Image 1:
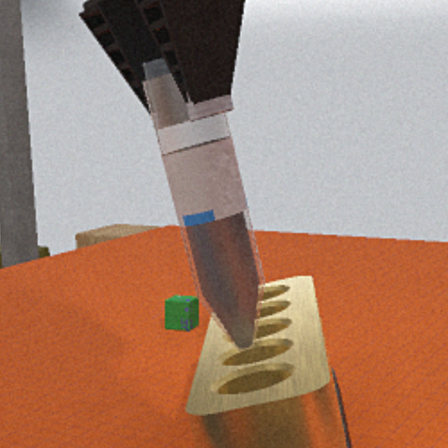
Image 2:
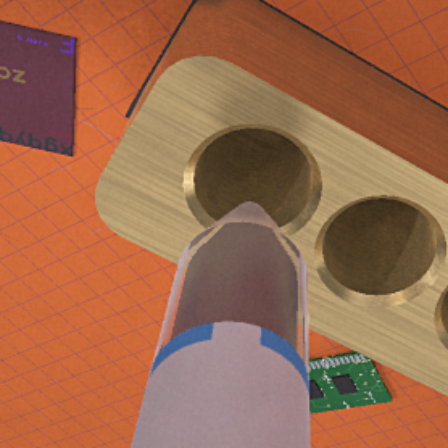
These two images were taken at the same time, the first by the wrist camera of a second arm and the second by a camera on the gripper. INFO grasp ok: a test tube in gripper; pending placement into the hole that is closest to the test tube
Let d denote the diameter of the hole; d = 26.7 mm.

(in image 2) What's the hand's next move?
It's lined up and straight, so slide it straight in.
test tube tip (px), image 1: [245, 348]
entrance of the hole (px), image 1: [252, 378]
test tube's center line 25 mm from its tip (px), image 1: [228, 279]
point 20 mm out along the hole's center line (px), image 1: [239, 324]
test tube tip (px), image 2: [249, 214]
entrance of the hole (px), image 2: [252, 186]
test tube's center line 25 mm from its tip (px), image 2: [240, 291]
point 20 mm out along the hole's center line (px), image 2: [246, 238]
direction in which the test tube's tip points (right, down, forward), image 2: [-0.03, -0.35, 0.94]
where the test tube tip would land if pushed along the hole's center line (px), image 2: [252, 186]
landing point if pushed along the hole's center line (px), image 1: [252, 377]
